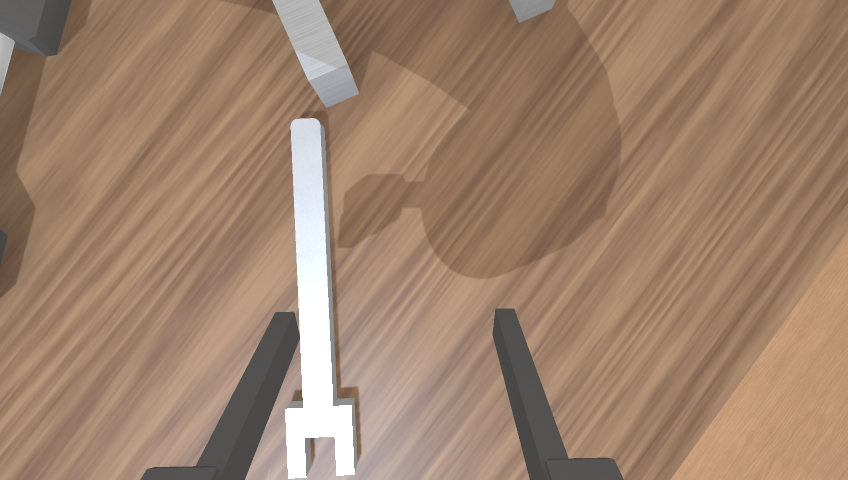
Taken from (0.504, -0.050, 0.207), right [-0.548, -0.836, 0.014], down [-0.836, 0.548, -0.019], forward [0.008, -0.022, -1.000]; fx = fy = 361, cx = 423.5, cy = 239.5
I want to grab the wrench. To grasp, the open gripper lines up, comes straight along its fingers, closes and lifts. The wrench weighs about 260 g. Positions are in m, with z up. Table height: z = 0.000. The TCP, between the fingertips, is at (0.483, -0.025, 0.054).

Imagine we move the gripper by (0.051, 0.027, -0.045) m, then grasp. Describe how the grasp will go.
It's held firmly, and lifts cleanly.

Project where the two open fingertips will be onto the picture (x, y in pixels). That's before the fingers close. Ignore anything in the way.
(232, 253) and (383, 252)

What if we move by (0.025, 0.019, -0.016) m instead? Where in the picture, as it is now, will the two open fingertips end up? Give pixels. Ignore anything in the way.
(246, 292) and (423, 289)

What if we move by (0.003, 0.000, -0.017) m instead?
(307, 310) and (482, 307)

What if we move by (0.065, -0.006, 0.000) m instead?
(225, 185) and (419, 183)
